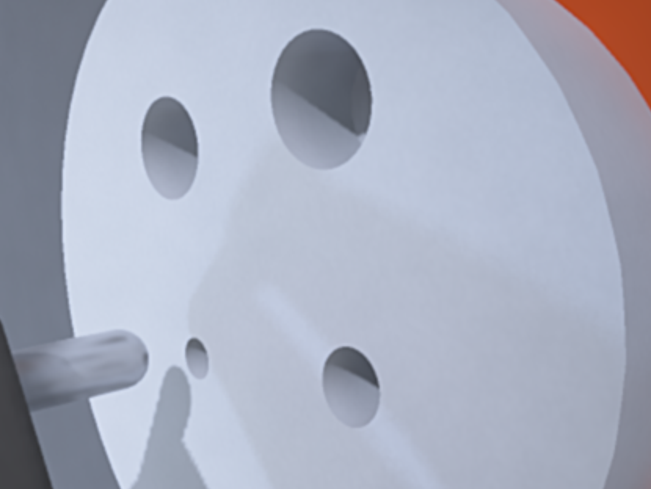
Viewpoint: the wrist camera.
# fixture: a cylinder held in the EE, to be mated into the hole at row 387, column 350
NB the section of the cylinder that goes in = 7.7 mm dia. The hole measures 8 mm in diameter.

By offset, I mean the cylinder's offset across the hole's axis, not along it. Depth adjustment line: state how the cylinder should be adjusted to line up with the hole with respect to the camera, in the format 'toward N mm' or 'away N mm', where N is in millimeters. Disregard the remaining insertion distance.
toward 28 mm
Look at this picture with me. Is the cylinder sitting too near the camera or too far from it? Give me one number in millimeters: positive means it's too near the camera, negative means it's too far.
-28 mm
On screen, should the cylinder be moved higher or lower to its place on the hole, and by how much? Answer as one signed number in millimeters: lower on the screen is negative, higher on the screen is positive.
-8 mm
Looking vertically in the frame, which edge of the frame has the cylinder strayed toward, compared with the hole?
The top edge
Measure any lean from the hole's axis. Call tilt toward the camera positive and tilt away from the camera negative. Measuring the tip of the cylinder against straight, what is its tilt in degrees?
+2°
